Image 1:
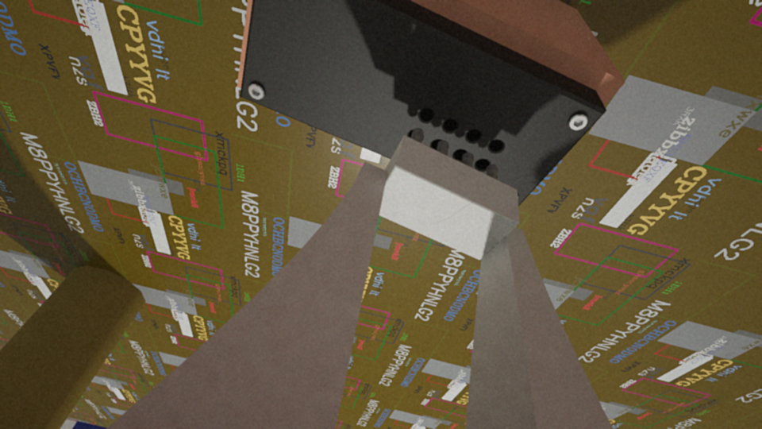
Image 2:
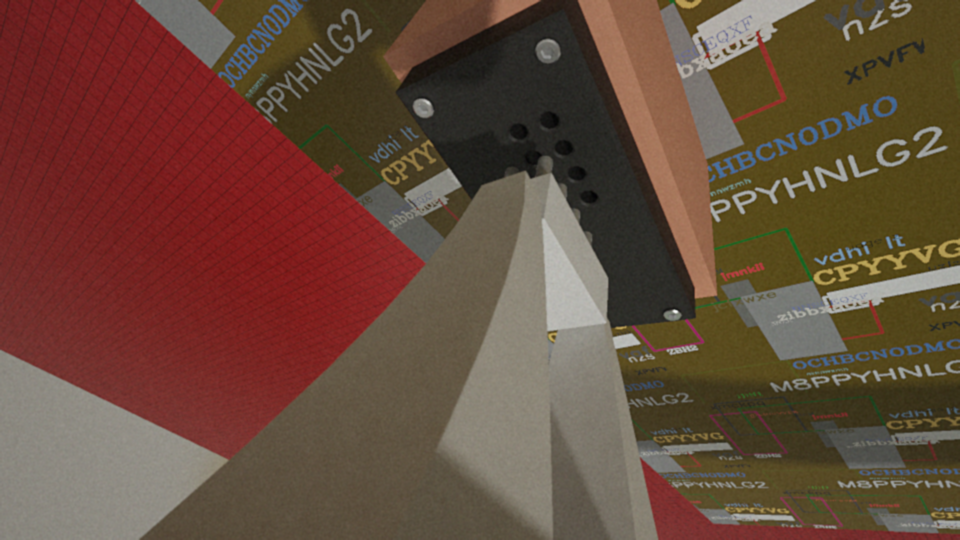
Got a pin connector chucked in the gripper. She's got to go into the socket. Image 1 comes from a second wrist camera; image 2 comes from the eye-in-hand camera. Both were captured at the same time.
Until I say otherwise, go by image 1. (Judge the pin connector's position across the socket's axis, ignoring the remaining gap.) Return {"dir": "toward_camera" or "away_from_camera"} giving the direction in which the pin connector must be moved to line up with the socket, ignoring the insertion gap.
{"dir": "away_from_camera"}
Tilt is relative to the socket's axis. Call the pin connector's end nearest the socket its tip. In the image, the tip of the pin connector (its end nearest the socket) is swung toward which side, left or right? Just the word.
right
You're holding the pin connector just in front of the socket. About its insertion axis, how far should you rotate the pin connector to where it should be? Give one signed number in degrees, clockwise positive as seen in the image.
-2°
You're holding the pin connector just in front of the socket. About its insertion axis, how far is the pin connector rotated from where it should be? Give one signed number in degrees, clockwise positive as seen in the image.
+2°
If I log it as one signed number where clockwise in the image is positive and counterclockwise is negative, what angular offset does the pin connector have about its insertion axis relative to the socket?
2°
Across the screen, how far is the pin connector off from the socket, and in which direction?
2 mm to the left
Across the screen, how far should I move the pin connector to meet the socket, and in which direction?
2 mm to the right
